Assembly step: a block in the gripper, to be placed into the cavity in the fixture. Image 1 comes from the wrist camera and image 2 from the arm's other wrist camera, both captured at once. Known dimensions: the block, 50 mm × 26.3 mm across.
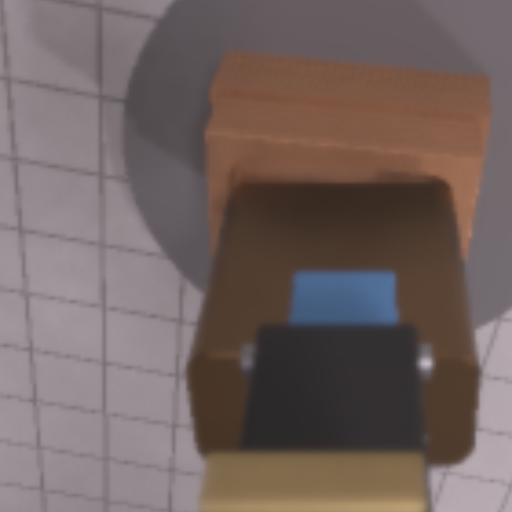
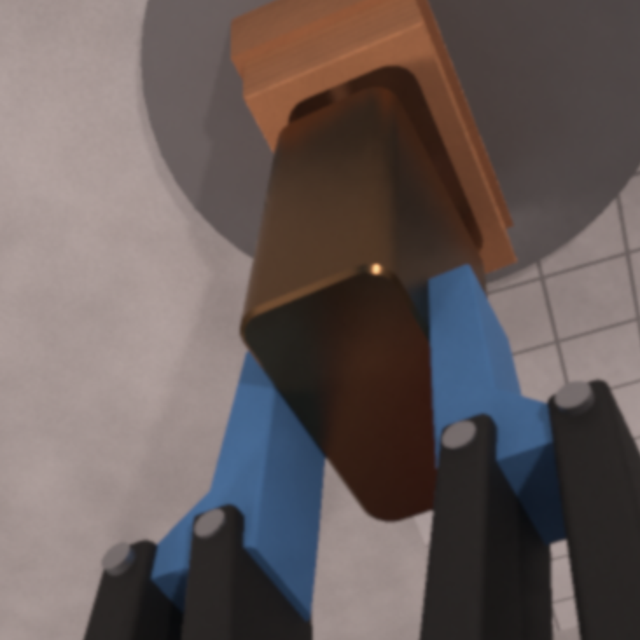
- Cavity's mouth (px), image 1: [339, 218]
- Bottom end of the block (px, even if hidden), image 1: [341, 233]
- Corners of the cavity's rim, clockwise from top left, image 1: [227, 154], [456, 177], [441, 276], [231, 255]
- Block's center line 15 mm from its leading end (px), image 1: [339, 268]
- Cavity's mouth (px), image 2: [390, 186]
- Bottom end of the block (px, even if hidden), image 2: [384, 207]
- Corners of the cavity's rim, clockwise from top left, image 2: [277, 110], [407, 55], [490, 254], [375, 298]
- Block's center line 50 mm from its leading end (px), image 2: [381, 357]
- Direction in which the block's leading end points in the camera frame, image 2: [0.00, -0.61, 0.80]
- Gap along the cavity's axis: 8.9 mm
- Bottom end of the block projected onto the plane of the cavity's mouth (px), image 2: [380, 185]
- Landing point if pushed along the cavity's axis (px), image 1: [344, 211]
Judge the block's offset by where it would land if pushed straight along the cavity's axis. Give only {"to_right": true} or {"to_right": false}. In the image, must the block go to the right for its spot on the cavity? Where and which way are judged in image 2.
{"to_right": true}
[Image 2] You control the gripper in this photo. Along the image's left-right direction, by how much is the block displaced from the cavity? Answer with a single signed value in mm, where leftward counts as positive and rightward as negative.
+2.0 mm
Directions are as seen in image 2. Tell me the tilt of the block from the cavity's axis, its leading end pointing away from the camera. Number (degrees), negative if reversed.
3
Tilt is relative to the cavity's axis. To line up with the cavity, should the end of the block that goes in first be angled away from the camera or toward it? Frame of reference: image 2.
toward
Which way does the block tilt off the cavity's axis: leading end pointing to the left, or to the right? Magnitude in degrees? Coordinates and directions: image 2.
Right, 6 degrees
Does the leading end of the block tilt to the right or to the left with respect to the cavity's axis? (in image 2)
Right
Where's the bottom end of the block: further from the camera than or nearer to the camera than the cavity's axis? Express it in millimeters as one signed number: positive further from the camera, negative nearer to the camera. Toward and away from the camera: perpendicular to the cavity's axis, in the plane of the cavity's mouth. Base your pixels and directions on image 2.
-0.8
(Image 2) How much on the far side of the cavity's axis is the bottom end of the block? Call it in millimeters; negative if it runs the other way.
-0.8
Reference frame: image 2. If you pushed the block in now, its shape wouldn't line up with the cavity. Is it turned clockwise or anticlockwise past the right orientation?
It's turned anticlockwise past it.
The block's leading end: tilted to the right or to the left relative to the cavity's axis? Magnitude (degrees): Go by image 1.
Left, 3 degrees
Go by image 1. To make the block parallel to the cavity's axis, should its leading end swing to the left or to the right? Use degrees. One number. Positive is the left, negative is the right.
-3
